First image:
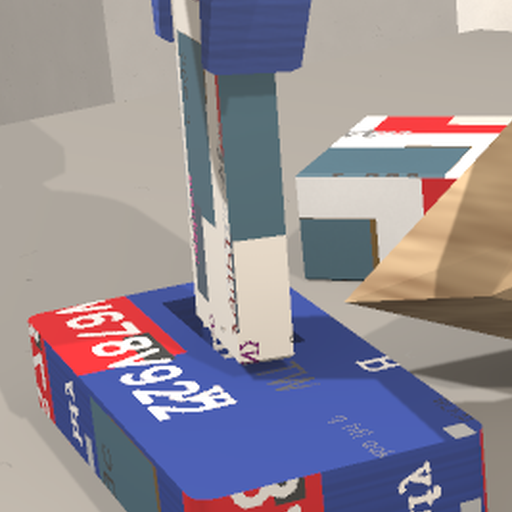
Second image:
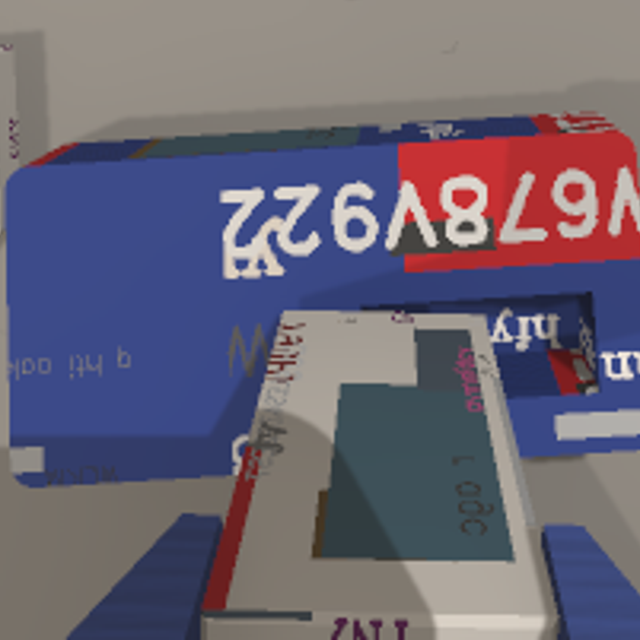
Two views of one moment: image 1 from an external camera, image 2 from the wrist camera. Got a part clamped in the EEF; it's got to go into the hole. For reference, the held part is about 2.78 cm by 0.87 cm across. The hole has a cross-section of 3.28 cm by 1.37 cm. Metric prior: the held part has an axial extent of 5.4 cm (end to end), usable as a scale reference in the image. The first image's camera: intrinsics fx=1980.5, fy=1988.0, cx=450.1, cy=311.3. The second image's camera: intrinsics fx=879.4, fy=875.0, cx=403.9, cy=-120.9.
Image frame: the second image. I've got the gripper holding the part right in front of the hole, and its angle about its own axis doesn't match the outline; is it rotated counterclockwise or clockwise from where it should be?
It's rotated 5° clockwise from where it should be.

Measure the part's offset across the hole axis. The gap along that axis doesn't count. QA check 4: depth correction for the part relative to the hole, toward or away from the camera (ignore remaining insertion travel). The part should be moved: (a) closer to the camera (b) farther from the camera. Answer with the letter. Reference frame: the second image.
b

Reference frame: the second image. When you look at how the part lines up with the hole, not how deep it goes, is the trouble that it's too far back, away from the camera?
No

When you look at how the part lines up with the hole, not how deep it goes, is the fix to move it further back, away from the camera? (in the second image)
Yes

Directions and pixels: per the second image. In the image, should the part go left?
No

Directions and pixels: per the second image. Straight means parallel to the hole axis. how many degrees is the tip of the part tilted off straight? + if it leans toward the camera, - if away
+2°
